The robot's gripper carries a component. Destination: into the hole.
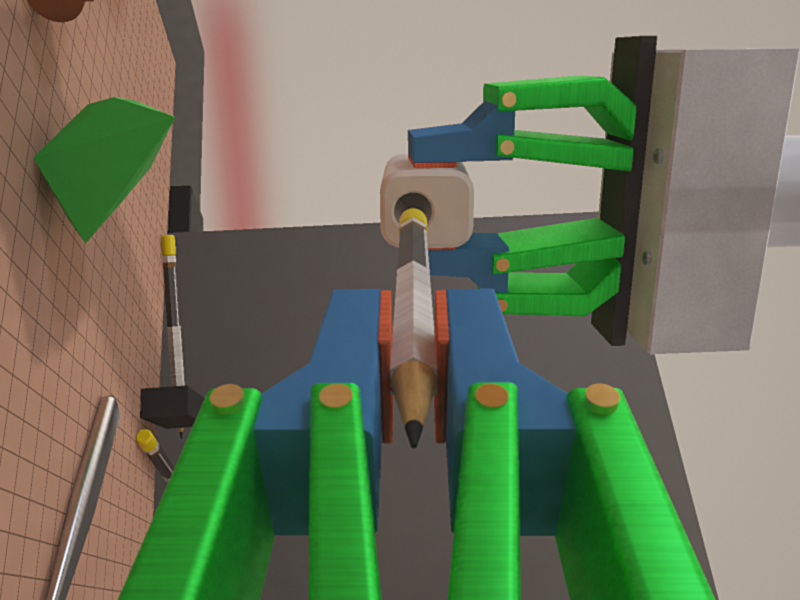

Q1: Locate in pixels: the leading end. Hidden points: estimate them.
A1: (413, 221)

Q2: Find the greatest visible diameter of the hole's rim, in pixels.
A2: 38 px

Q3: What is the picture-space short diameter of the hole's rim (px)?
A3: 38 px

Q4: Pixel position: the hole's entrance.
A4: (413, 211)

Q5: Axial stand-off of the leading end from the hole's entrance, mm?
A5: Can't tell exactly when looking along the axis: roughly 0 to 24 mm. A look from the side would help.

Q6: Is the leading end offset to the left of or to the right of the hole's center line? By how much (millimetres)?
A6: 0.0 mm

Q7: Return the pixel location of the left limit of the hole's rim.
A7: (393, 211)

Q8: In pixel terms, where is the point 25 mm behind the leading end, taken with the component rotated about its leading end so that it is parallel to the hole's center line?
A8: (413, 240)

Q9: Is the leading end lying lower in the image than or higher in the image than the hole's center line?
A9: lower

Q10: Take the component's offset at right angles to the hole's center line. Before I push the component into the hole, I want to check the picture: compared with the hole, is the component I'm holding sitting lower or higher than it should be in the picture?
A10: lower

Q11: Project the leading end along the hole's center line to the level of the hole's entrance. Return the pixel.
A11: (413, 216)
